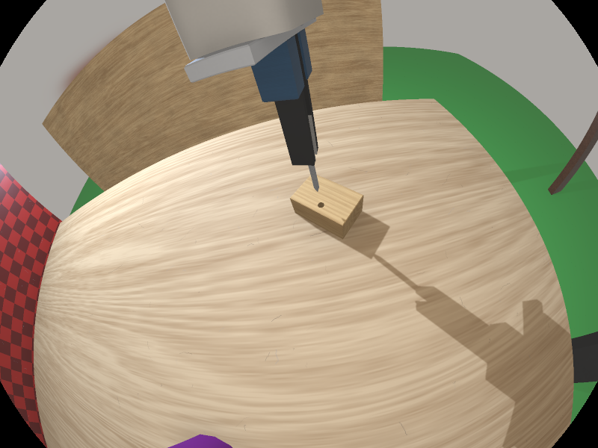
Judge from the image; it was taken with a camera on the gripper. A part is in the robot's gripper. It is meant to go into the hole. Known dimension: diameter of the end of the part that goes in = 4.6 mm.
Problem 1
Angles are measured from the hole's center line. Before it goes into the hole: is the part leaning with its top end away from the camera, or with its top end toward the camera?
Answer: toward
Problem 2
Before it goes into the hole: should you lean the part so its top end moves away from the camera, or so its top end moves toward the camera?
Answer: away
